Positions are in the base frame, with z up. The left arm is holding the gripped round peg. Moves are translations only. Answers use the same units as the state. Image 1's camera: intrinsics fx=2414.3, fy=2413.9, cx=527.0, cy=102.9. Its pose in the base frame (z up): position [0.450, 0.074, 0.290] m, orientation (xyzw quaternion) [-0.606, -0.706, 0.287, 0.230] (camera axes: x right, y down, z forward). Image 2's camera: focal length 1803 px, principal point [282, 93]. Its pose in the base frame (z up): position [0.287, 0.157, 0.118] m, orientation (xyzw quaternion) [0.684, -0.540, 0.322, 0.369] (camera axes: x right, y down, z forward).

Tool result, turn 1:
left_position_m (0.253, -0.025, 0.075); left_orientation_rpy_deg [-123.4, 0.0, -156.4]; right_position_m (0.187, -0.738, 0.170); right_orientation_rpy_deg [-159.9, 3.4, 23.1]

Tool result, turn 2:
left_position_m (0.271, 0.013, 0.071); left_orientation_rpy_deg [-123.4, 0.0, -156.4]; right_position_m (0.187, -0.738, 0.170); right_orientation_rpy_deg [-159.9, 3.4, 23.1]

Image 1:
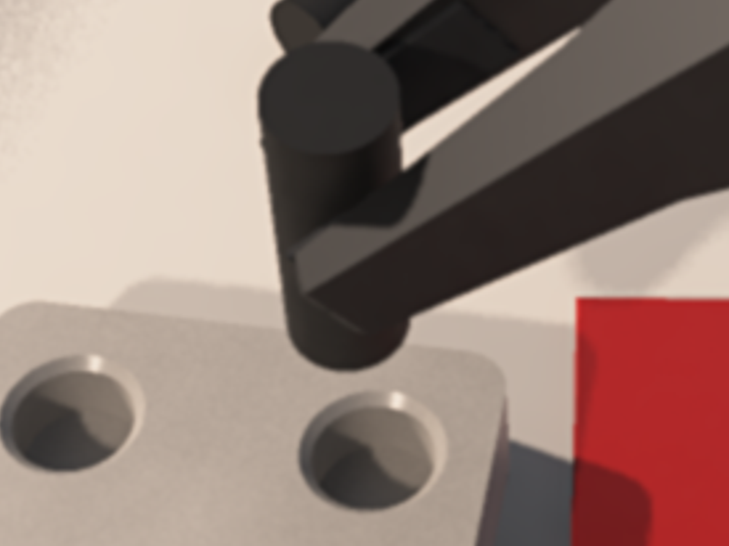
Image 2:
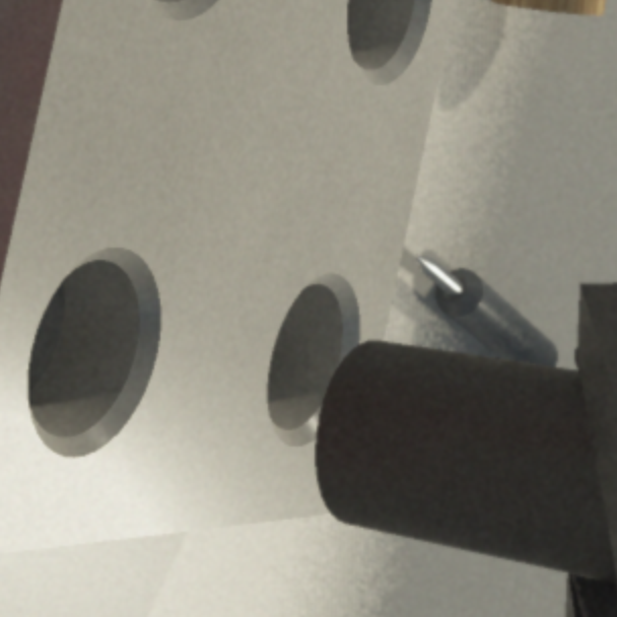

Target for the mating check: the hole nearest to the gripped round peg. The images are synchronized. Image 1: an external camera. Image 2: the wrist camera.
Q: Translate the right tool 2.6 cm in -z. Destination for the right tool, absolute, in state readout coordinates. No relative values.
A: (0.187, -0.738, 0.144)
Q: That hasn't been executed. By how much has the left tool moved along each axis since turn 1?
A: (0.018, 0.038, -0.004)
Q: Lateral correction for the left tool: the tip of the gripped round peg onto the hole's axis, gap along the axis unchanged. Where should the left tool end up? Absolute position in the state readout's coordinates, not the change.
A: (0.271, 0.014, 0.071)
